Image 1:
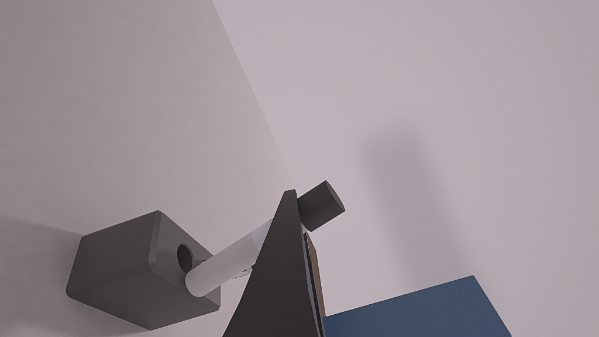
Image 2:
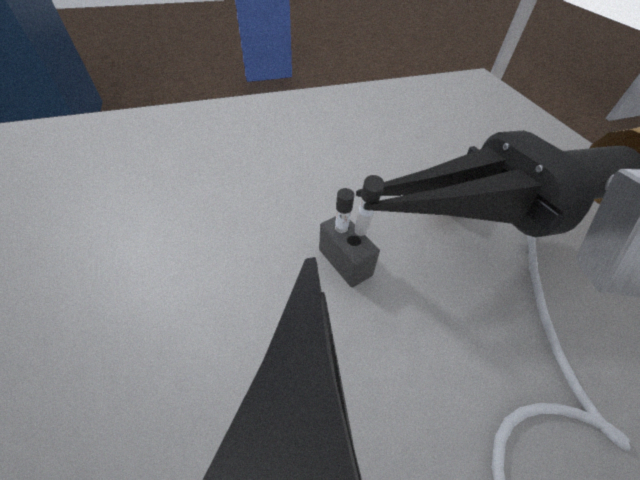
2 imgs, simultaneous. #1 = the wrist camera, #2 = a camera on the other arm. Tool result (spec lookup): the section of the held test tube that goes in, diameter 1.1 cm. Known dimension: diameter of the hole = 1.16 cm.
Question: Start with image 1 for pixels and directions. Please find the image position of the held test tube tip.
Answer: [194, 284]

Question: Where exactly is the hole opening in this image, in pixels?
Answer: [186, 258]

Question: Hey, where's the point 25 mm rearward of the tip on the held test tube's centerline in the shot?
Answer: [244, 253]

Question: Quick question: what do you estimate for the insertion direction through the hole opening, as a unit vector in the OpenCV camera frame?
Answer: [-0.94, 0.32, 0.13]

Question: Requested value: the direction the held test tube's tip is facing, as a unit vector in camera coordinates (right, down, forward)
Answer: [-0.82, 0.54, 0.17]

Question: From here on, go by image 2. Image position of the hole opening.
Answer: [354, 240]

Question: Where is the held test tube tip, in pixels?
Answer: [360, 230]

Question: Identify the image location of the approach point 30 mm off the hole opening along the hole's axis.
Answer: [358, 214]

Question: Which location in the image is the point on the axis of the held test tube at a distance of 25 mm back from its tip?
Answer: [365, 215]

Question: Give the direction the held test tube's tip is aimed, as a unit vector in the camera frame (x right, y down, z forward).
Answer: [-0.01, 0.43, 0.90]

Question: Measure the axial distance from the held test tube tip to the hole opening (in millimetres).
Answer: 1.6

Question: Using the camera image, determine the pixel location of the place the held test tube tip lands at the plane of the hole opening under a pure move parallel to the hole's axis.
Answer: [360, 231]

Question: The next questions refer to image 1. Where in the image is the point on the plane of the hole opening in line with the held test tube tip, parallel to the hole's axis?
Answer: [190, 285]

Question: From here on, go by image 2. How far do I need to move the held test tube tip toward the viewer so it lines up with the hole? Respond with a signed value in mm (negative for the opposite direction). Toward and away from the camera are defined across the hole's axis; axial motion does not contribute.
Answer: 10.4

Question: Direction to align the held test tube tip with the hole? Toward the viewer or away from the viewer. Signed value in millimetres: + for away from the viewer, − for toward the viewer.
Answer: -10.4

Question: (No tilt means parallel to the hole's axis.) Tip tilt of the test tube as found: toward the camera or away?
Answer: As found, the tip is tilted 14° away from the camera.

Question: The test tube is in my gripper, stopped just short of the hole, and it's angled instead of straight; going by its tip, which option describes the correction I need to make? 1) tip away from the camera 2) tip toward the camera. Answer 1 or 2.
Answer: 2

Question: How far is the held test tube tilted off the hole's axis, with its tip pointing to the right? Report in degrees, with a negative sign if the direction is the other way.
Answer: -2

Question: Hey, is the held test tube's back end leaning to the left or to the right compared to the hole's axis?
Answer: right
